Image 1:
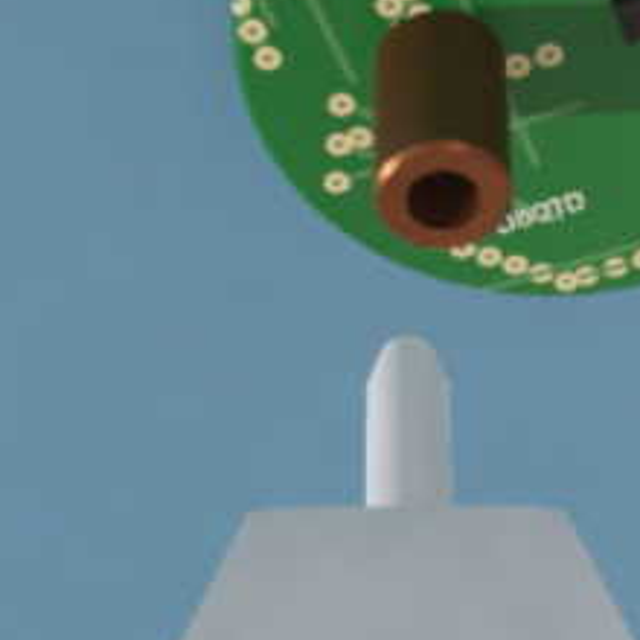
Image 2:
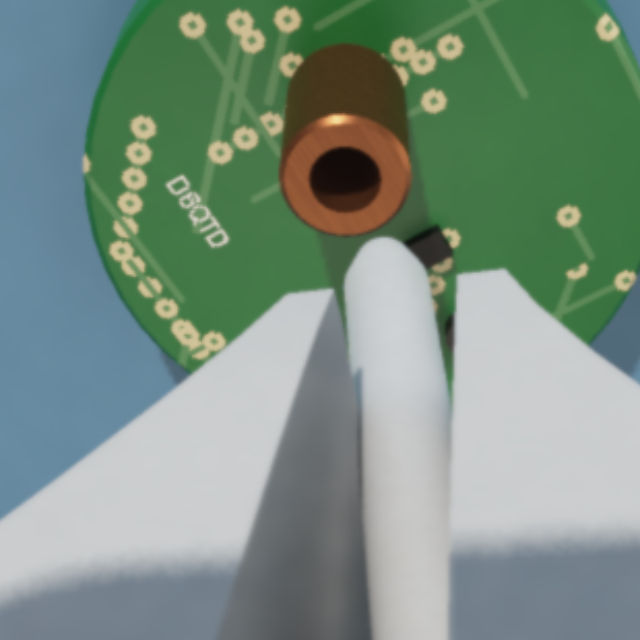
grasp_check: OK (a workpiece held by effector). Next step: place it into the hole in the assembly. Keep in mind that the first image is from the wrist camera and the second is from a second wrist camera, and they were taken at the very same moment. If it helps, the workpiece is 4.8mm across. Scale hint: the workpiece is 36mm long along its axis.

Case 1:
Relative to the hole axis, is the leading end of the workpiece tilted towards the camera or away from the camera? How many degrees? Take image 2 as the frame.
away, 0.3 degrees
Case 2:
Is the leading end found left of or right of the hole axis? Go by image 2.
right
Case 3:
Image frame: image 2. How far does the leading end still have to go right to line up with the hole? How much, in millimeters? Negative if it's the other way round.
-2.4
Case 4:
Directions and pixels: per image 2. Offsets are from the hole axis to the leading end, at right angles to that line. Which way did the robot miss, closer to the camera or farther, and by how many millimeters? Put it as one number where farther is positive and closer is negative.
-2.8 mm
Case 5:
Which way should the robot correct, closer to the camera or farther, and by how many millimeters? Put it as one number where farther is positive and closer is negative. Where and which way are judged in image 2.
+2.8 mm
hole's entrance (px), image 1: (443, 200)
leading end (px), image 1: (408, 355)
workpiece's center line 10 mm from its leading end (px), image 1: (409, 478)
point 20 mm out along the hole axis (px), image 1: (449, 428)
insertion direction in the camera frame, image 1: [-0.02, -0.81, 0.58]
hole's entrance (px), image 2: (345, 180)
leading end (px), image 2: (383, 261)
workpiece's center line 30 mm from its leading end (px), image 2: (429, 615)
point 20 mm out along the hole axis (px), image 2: (343, 332)
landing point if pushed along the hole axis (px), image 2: (379, 142)
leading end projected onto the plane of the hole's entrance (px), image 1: (406, 167)
